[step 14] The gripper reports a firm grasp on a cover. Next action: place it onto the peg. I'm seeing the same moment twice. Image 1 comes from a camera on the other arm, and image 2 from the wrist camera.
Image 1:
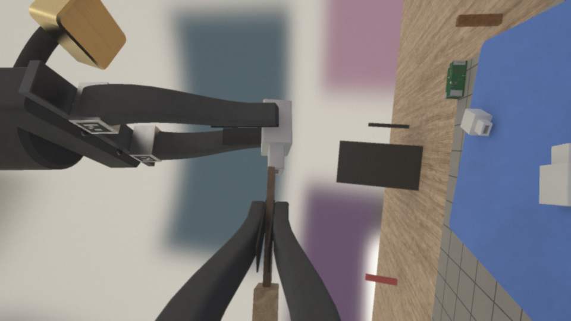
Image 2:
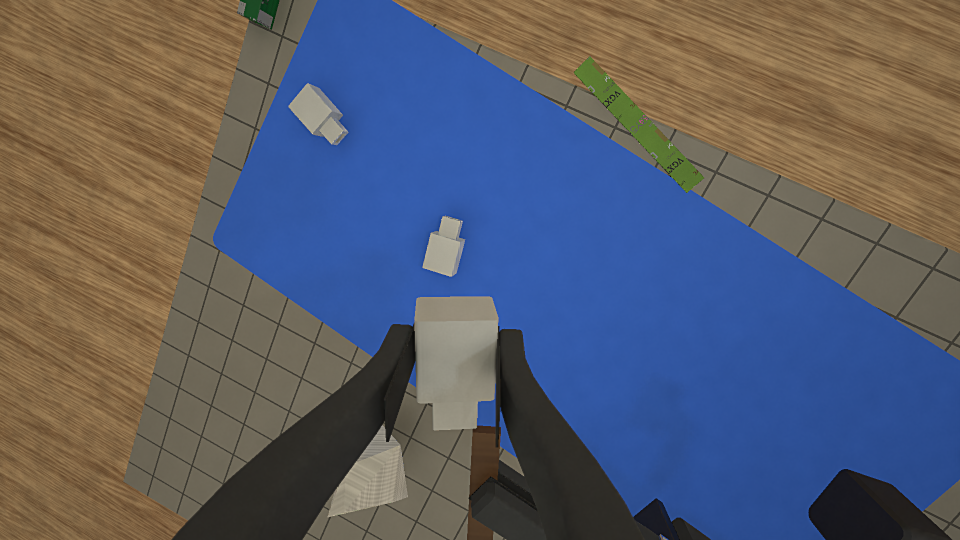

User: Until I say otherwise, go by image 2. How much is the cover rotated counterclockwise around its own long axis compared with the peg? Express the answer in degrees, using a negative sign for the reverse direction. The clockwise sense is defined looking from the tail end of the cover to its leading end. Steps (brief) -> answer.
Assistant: Across its leading end, its midline runs from [432, 422] to [475, 420]
Matched to the peg, that would run from [432, 420] to [475, 422]
So it's rolled about 8° counterclockwise
Answer: 8

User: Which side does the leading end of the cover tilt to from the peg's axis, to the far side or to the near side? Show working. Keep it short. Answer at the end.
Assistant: If it were straight, the cover would be seen about 53° from end-on
It's seen about 51° from end-on
Its tail end leans 53 - 51 = 2° to the near side, so its leading end points to the far side
Answer: Far side

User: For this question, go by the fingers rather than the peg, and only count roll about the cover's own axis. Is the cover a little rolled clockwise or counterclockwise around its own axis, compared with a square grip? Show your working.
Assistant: Across its leading end, its midline runs from [432, 422] to [475, 420]
Square in the fingers, that would run from [432, 420] to [475, 422]
So it's rolled about 8° counterclockwise
Answer: Counterclockwise

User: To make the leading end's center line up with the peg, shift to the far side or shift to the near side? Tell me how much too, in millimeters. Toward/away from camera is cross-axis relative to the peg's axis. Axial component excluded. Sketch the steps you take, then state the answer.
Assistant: Image 2: leading end at [454, 421], peg at [486, 429]
Image 1: leading end at [275, 171], peg at [271, 168]
Let g be the gap along the axis, d the offset away from image 2's camera, and s the offset to the right in image 2
s ≈ -11.8 mm
In image 2 it looks 2.0 mm out along the axis: 0.79 g + 0.62 d + 0.03 s = 2.0
In image 1 it looks 2.5 mm across the axis (right is positive): 1.0 d - 0.05 s = 2.5
Solving: g = 1.5 mm, d = 1.9 mm
Answer: Near side, 1.9 mm

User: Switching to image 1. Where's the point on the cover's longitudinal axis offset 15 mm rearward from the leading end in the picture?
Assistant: [275, 149]

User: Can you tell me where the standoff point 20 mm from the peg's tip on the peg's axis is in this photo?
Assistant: [273, 137]

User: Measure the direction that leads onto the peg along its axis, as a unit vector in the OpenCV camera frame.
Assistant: [-0.02, 0.95, -0.30]

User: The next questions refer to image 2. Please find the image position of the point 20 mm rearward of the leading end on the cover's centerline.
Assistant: [454, 373]

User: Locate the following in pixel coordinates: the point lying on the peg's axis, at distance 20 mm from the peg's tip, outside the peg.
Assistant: [489, 380]

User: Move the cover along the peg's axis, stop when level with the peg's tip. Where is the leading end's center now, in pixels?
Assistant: [454, 424]

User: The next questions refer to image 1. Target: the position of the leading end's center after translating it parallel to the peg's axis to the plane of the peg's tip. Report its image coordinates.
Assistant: [275, 173]

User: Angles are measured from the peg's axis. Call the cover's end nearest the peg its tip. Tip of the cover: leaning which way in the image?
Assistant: Right

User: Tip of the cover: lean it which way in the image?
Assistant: Left
